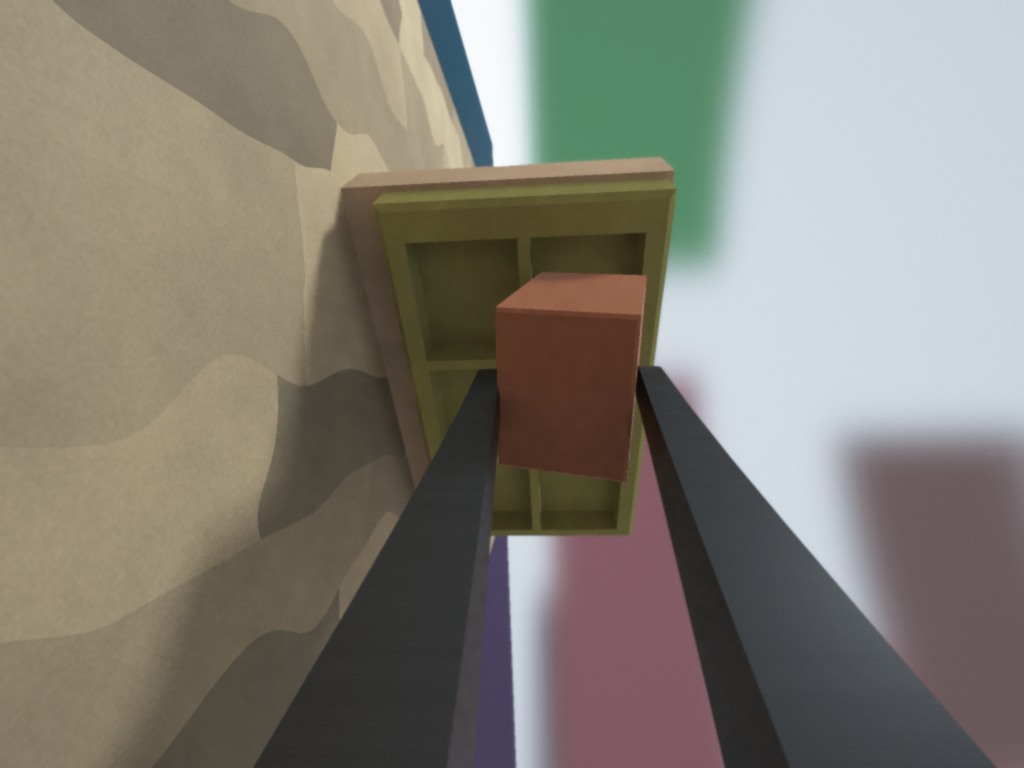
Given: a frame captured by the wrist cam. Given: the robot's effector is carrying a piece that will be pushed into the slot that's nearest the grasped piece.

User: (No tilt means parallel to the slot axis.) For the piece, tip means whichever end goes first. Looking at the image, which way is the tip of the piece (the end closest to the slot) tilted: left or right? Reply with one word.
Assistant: right
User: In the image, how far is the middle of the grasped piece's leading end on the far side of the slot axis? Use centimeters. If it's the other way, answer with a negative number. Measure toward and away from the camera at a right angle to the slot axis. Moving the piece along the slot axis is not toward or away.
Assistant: 0.44
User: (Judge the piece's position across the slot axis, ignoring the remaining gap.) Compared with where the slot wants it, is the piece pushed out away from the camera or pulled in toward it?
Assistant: Pushed out
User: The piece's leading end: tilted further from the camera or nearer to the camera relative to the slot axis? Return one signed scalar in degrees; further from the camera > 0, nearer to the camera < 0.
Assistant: 15.9
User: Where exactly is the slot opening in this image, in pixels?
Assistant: (585, 300)
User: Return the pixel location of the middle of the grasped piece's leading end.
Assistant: (590, 337)
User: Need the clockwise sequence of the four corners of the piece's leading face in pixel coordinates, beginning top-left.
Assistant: (545, 274), (643, 277), (632, 397), (543, 389)
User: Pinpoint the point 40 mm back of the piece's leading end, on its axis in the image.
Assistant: (565, 391)
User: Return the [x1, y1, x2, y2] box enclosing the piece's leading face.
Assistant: [543, 274, 643, 397]
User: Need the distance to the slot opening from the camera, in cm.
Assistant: 14.9 cm
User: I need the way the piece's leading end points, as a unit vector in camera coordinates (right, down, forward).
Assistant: [0.27, -0.36, 0.89]
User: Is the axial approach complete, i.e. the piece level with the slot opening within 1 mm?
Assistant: No
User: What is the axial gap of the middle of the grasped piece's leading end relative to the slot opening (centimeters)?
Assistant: 1.40 cm
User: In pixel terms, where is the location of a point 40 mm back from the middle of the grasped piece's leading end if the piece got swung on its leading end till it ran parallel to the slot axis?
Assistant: (607, 432)
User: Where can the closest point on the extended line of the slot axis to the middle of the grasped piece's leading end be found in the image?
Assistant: (590, 323)
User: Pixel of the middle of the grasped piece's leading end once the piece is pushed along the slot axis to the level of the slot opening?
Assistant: (585, 314)
